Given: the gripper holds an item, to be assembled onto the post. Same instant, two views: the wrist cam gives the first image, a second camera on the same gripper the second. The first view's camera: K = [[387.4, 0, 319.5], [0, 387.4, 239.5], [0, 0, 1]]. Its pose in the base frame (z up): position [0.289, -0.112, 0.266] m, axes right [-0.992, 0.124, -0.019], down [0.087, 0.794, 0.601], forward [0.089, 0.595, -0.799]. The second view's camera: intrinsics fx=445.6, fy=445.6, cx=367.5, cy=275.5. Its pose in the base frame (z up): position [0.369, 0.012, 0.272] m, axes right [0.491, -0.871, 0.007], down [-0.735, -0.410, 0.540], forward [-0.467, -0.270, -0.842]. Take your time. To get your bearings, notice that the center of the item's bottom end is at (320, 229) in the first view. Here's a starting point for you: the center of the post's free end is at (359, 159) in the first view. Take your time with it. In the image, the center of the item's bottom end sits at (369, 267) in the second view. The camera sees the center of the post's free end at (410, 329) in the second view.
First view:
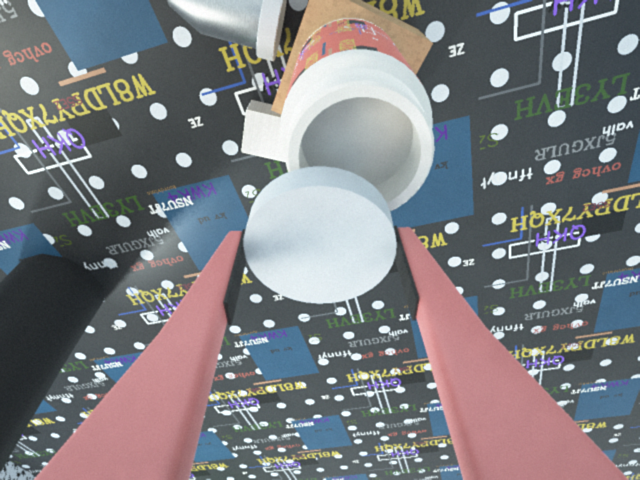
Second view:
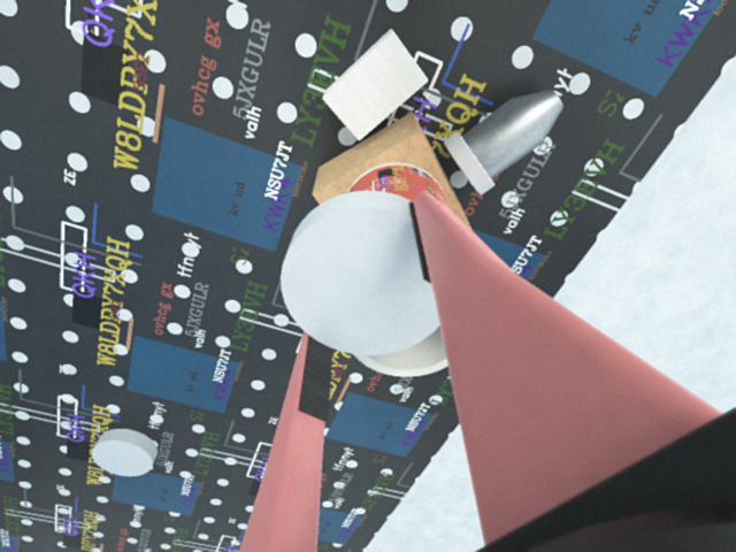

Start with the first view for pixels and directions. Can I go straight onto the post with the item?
Not yet. Move the item 15 mm right and 28 mm closer to the camera. Then guide it straight on.
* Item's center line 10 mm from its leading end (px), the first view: (319, 246)
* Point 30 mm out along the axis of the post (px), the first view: (366, 206)
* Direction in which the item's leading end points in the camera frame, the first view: [0.02, -0.63, 0.78]
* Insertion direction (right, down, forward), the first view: [0.02, -0.60, 0.80]
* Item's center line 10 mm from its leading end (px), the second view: (368, 283)
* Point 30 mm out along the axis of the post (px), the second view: (418, 391)
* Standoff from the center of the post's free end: 1 mm
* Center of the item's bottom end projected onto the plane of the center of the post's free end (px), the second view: (369, 265)
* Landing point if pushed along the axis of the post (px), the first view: (320, 228)

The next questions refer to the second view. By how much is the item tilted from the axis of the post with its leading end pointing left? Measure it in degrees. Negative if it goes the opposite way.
-1

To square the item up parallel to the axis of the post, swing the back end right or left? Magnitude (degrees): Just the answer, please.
1° right

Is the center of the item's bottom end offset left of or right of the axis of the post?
Left

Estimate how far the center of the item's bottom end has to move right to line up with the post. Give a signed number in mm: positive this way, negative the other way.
12
